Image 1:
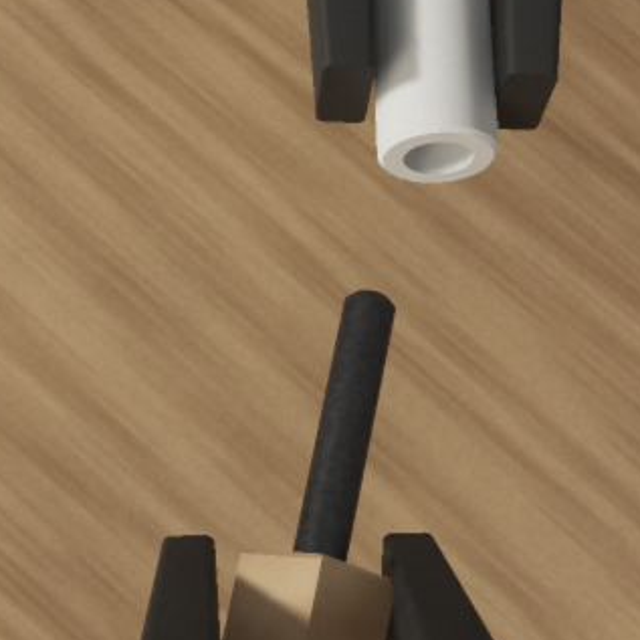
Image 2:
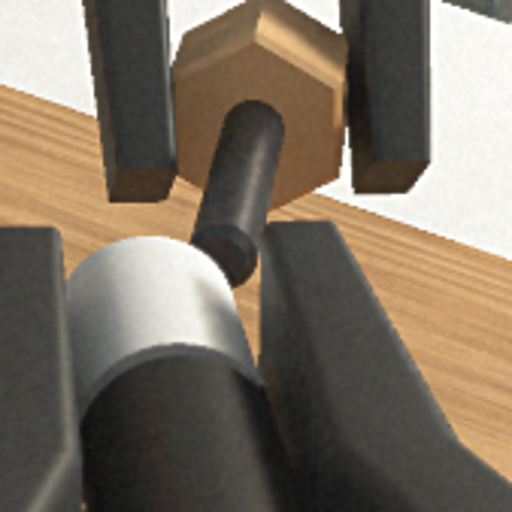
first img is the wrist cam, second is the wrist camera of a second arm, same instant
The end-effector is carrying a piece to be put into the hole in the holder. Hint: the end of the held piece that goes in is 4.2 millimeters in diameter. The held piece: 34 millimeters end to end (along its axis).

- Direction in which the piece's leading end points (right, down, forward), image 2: [-0.09, 0.34, -0.93]
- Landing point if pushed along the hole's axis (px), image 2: [248, 339]
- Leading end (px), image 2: [221, 261]
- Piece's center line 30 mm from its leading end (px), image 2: [261, 96]
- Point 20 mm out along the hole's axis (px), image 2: [110, 188]
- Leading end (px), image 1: [371, 297]
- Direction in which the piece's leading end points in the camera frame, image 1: [0.19, -0.94, 0.27]
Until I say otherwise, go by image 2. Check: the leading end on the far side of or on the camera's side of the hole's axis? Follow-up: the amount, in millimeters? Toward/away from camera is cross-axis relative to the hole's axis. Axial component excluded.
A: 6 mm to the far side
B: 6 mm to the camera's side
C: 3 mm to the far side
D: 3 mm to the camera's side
C
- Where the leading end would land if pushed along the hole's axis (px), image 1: [366, 166]
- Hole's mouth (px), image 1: [438, 158]
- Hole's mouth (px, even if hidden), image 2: [143, 318]
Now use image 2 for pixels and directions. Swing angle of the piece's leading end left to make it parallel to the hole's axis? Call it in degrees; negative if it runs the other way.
-13
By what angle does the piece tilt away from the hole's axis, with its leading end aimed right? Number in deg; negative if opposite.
-13
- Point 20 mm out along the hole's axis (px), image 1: [450, 392]
